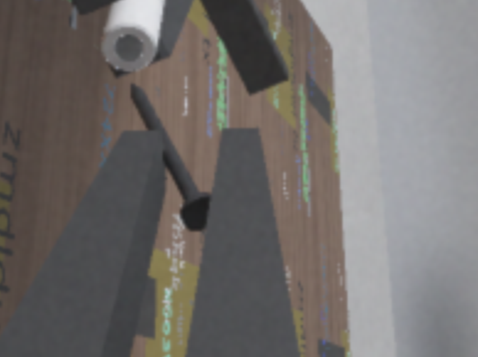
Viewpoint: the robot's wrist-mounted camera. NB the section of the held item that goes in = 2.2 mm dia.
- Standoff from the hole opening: 1 mm
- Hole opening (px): (128, 48)
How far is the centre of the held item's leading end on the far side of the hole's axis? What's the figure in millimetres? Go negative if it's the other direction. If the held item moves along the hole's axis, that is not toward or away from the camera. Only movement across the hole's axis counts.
5
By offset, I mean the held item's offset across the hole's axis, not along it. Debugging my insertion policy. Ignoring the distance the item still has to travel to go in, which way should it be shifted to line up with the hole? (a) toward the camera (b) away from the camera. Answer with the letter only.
a
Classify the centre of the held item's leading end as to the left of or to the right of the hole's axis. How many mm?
2 mm right
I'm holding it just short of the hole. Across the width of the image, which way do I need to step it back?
To the left.
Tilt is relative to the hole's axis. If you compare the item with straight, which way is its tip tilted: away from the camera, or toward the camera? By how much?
Away from the camera, 6 degrees
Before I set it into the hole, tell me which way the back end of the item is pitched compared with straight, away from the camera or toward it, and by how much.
Toward the camera by 6°
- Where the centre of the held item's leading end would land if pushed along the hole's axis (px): (132, 78)
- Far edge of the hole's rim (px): (126, 60)
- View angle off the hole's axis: 30°
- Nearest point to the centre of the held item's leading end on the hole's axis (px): (127, 53)
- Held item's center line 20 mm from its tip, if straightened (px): (116, 165)
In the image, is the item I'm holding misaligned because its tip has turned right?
No
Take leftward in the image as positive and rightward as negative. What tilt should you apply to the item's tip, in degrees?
-19°
